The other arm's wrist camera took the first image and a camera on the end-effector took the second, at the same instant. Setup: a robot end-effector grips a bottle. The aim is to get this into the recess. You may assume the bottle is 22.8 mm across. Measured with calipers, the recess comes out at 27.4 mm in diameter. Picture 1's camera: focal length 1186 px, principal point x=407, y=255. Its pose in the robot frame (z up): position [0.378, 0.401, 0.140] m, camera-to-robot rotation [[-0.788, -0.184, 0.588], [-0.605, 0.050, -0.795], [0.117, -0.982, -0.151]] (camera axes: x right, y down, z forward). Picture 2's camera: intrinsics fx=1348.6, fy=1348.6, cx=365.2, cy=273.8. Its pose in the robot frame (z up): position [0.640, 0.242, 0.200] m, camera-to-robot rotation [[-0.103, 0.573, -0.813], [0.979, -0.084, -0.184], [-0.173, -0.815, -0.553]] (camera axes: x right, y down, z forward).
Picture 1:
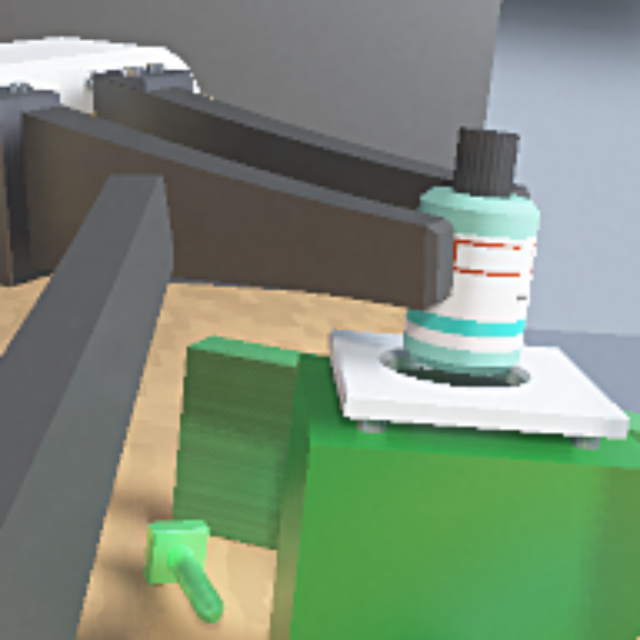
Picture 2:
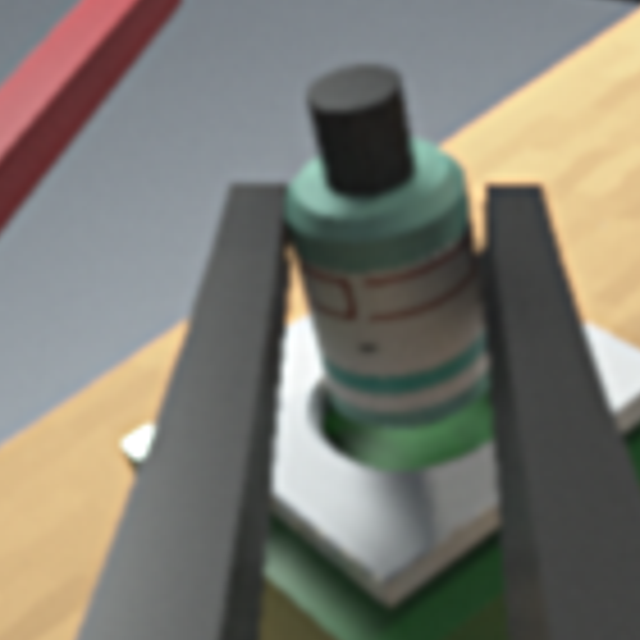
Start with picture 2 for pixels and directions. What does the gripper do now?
It's lined up and straight, so guide it straight in.
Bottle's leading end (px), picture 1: x=459, y=361
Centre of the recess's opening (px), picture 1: x=455, y=366
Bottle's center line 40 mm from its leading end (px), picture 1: x=486, y=155
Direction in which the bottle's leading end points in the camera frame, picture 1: [-0.12, 0.98, 0.15]
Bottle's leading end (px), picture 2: x=412, y=383
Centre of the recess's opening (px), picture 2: x=414, y=394
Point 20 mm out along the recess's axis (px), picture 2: x=390, y=272
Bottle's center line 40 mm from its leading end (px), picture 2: x=360, y=121
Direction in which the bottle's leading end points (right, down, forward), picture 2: [0.17, 0.82, 0.55]
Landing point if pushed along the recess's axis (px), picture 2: x=413, y=390
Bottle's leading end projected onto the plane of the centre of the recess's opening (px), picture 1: x=458, y=367
